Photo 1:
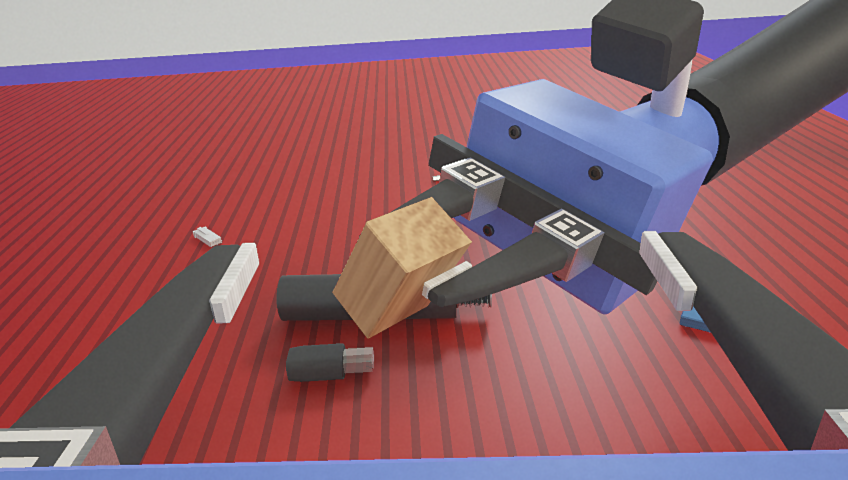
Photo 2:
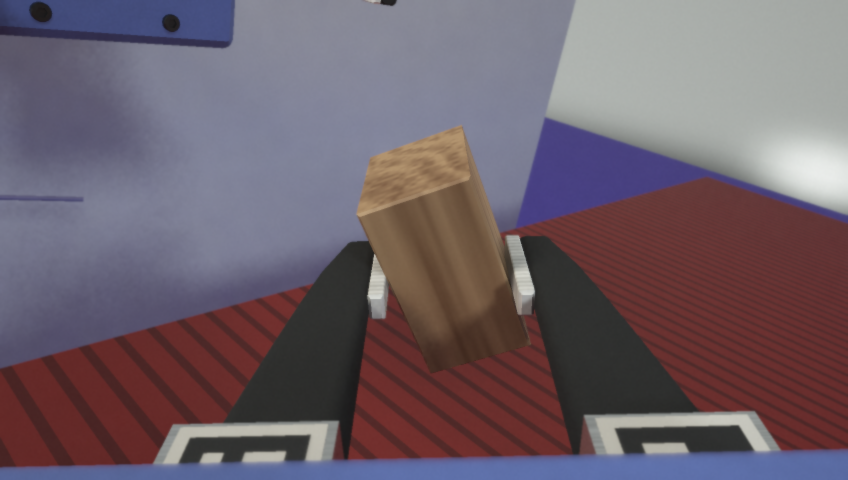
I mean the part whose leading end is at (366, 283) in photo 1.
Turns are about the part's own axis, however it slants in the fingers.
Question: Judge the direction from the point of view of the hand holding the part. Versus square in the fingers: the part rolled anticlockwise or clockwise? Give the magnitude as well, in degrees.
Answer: anticlockwise, 18 degrees
